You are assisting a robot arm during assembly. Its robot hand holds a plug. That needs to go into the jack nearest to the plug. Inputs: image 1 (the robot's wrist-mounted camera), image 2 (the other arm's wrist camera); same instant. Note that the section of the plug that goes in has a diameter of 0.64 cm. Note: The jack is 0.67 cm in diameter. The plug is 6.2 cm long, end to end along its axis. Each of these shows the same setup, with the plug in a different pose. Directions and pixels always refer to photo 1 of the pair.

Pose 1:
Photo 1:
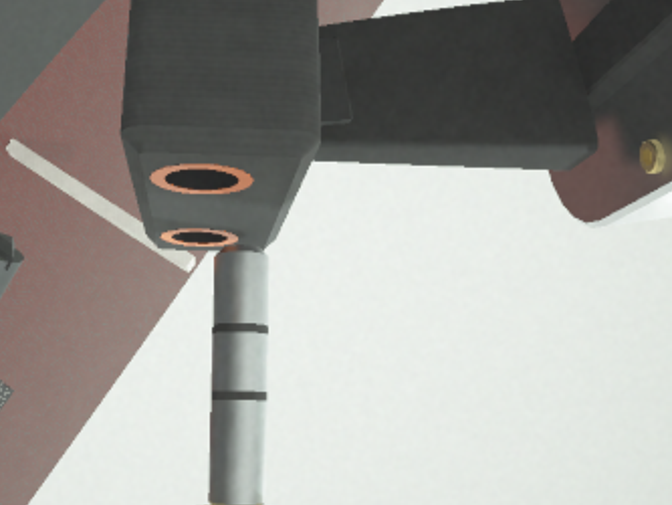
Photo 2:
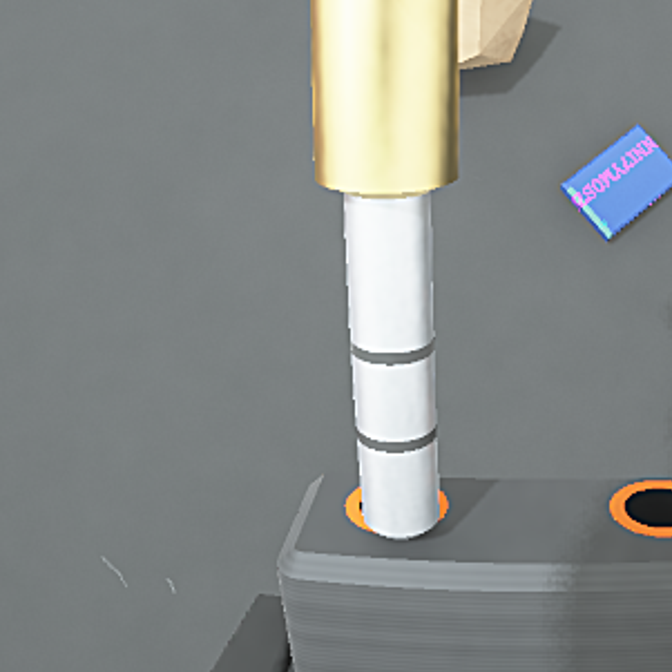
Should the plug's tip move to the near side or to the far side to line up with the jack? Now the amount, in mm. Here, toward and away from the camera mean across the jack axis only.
Far side, 1.1 mm

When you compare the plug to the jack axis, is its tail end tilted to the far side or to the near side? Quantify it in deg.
0.0 degrees

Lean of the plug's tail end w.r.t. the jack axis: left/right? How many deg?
0.0 degrees

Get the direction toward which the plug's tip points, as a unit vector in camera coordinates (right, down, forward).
[0.02, -0.96, 0.29]

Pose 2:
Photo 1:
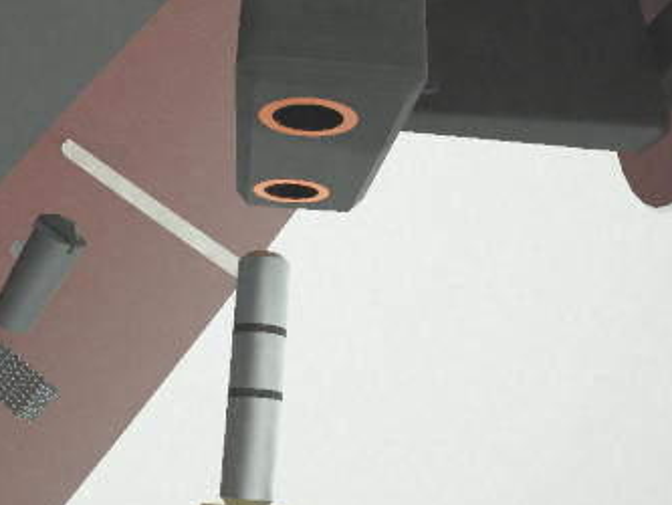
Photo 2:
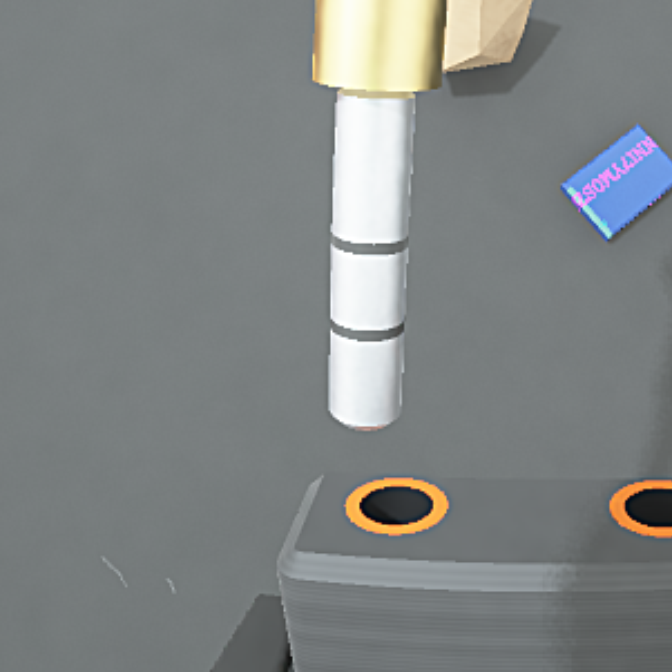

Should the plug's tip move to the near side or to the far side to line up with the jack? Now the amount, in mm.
Near side, 2.7 mm

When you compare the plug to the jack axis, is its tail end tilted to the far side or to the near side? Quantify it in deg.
Near side, 4.0 degrees

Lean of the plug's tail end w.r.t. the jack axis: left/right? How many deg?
Right, 0.1 degrees

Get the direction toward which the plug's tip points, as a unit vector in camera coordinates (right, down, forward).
[0.08, -0.93, 0.36]

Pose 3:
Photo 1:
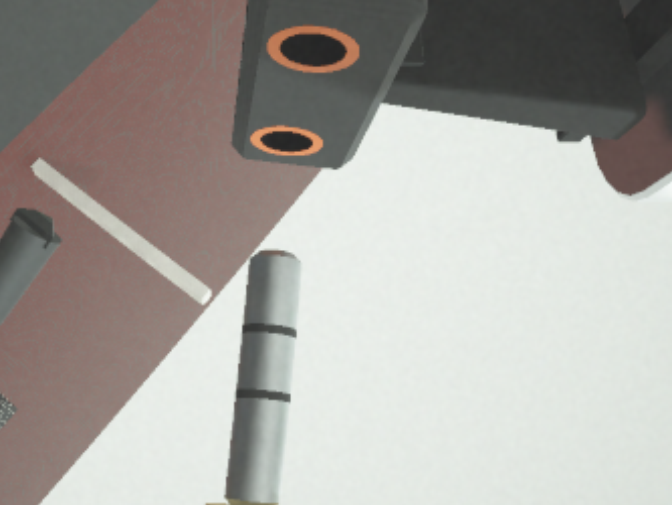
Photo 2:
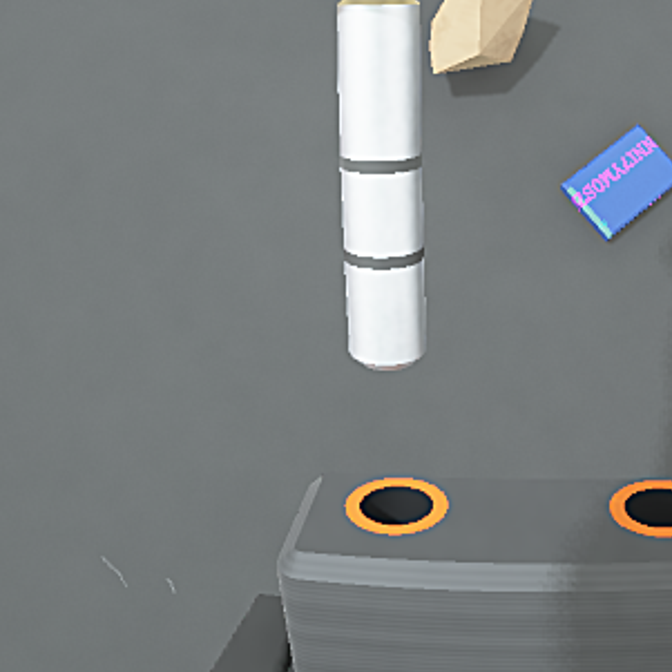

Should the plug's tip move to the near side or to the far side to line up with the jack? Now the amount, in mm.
0.0 mm

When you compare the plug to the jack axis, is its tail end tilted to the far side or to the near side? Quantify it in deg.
Far side, 0.1 degrees

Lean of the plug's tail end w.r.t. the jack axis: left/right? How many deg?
0.0 degrees

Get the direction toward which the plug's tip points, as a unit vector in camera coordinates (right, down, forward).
[0.11, -0.94, 0.33]

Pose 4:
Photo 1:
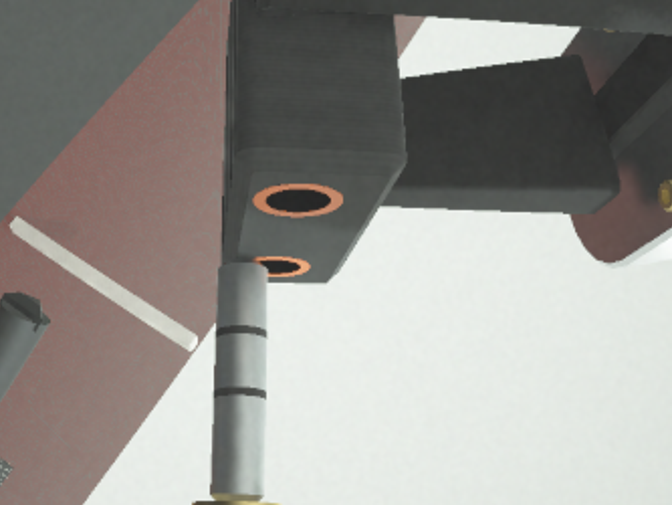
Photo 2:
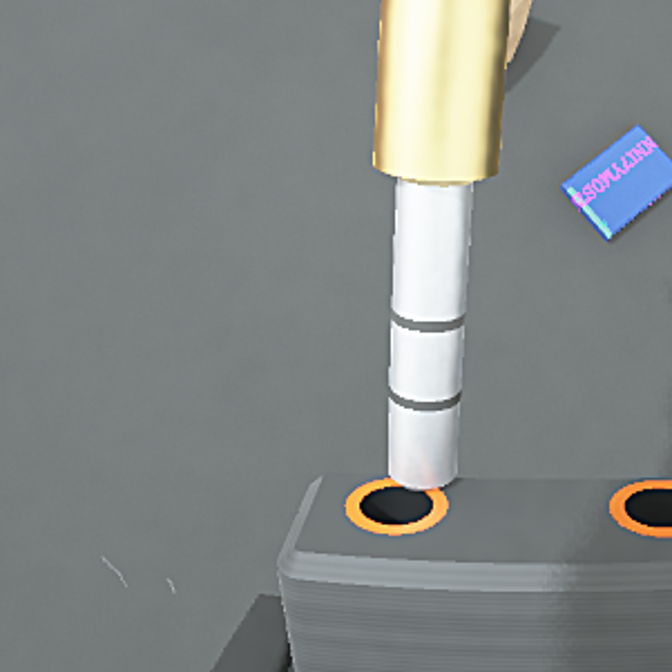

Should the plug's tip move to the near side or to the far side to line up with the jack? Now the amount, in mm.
Far side, 2.1 mm

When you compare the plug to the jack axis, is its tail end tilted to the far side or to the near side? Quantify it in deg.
Near side, 3.8 degrees

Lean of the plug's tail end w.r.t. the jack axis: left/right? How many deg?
0.0 degrees

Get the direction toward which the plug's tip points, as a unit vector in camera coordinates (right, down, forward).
[0.03, -0.90, 0.44]
